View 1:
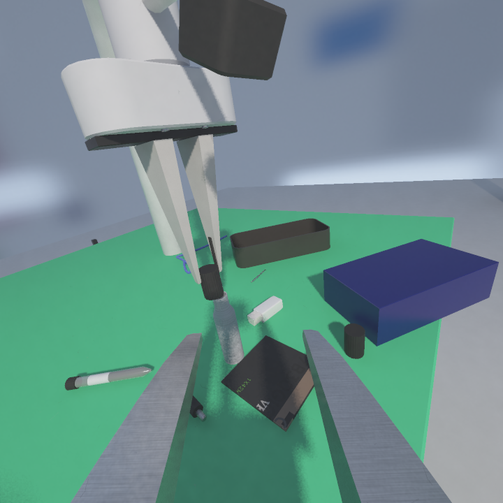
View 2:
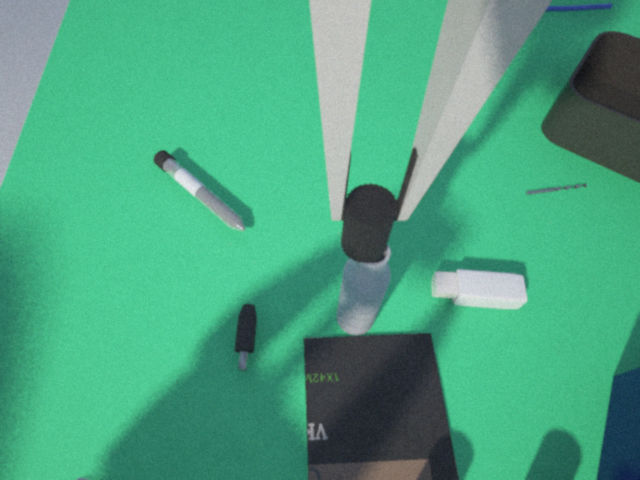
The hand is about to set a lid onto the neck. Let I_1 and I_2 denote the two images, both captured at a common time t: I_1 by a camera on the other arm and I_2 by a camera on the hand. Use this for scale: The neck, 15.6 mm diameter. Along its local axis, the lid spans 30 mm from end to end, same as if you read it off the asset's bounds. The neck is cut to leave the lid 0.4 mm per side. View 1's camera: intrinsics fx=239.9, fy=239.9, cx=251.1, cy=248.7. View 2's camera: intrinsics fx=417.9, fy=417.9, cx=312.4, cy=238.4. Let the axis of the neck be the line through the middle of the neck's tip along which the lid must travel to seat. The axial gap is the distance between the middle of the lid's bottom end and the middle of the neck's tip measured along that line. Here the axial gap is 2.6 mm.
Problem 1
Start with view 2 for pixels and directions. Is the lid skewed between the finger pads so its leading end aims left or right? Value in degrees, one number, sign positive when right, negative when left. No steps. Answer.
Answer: 0
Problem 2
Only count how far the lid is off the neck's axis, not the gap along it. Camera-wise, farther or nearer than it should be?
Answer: Farther
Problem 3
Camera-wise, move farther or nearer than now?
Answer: Nearer
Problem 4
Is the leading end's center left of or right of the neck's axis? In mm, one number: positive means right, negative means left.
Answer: -5
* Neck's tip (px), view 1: (219, 295)
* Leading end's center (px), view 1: (214, 294)
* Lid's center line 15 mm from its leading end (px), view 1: (211, 281)
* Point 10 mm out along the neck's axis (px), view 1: (217, 286)
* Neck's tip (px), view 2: (373, 250)
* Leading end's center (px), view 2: (363, 243)
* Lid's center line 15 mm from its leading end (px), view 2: (367, 225)
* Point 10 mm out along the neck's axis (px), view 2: (376, 239)
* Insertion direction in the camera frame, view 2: [0.00, 0.51, 0.86]
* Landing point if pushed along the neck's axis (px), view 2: (362, 246)
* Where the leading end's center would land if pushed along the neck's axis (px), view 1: (214, 296)
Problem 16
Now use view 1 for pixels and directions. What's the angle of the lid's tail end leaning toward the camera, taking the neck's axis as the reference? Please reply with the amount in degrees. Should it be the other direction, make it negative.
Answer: 0
